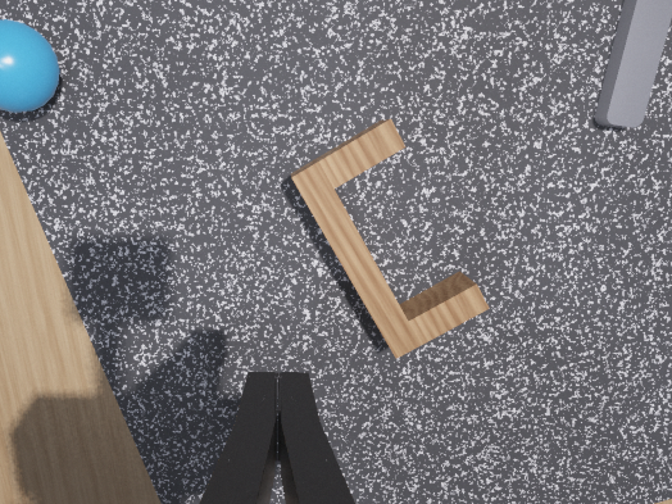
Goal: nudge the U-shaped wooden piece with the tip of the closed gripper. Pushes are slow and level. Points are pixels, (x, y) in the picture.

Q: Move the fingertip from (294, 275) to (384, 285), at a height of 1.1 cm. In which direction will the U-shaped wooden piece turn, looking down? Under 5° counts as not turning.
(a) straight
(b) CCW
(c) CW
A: b
